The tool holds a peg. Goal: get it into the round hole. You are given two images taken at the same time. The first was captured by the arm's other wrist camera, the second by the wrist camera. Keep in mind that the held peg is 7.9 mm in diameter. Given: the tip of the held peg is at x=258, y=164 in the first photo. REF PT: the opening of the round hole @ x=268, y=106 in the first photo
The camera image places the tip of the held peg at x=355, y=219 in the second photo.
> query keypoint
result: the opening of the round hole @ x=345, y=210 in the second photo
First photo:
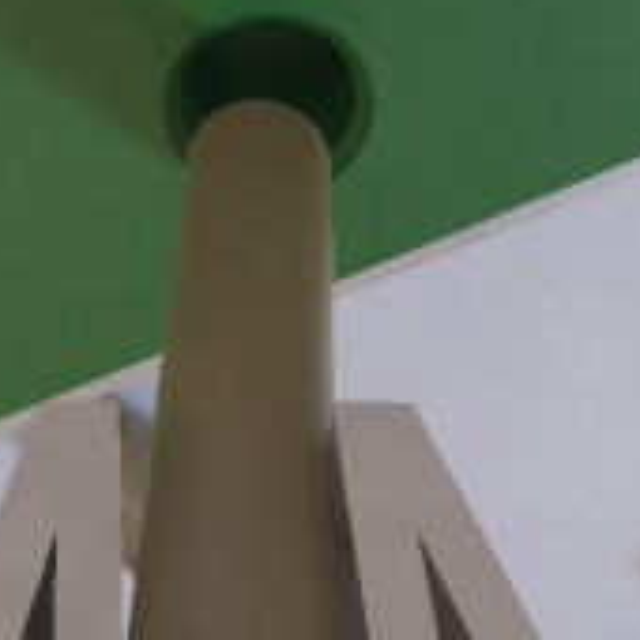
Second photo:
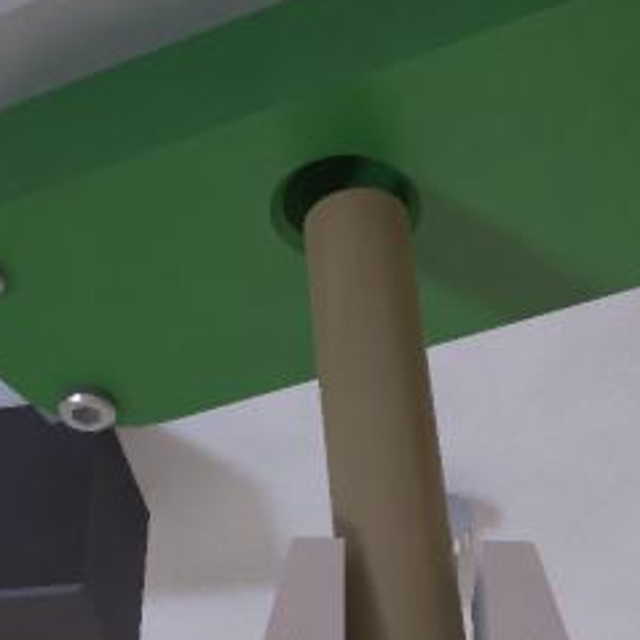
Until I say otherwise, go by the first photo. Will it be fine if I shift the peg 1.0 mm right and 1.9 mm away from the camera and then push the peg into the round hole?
No. That move goes the wrong way. Tilt the peg's rear end 4° right and 5° away from the camera, pivoting on its tip. Shift the peg 1.0 mm right and 1.9 mm toward the camera. Then guide it straight in.
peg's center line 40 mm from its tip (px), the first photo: x=235, y=600
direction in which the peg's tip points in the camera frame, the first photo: [0.09, -0.25, 0.96]
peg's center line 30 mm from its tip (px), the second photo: x=396, y=566
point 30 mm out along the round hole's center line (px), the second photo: x=345, y=530
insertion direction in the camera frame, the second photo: [0.04, -0.83, 0.56]
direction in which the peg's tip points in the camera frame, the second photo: [-0.05, -0.87, 0.50]
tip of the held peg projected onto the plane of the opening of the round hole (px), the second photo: x=355, y=192
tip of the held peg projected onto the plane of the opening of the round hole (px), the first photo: x=254, y=139
